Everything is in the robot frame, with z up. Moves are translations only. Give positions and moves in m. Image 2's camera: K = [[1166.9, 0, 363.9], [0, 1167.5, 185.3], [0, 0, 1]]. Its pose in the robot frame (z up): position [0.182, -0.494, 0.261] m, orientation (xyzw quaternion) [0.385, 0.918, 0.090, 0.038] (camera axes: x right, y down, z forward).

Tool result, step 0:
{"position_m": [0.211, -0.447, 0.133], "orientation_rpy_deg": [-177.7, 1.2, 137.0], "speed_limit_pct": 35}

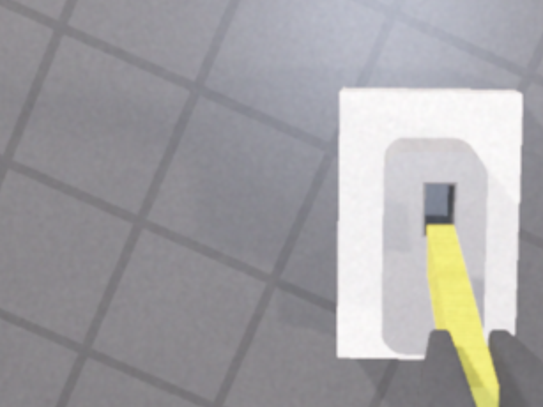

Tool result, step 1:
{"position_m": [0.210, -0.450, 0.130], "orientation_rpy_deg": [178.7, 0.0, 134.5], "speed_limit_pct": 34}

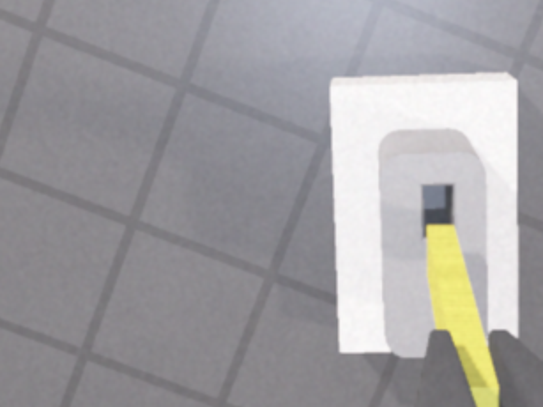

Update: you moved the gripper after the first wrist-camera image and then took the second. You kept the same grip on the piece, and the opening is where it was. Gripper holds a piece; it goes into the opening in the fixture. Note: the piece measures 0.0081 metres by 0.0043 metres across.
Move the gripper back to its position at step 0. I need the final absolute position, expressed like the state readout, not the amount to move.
[0.211, -0.447, 0.133]
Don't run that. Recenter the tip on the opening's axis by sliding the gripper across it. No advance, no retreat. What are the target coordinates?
[0.206, -0.454, 0.130]
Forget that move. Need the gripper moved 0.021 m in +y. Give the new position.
[0.210, -0.429, 0.130]
